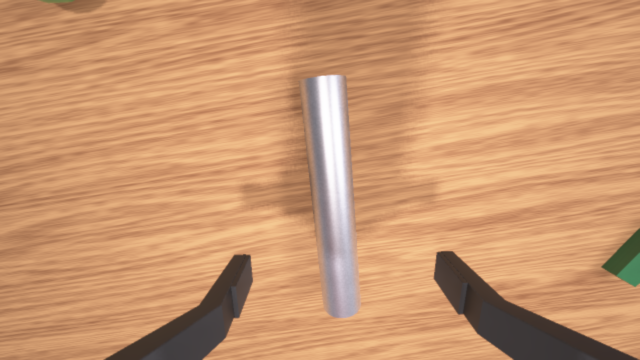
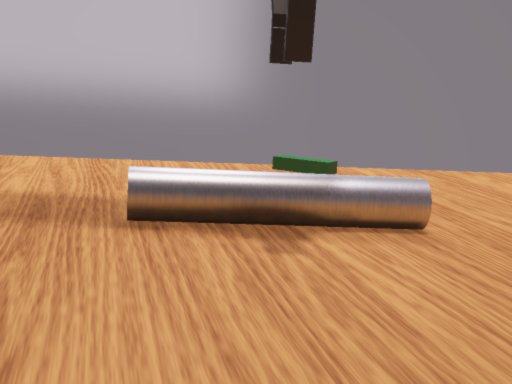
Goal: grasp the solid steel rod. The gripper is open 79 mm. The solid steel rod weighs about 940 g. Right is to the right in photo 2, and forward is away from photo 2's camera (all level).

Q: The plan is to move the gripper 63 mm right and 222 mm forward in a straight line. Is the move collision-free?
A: Yes.
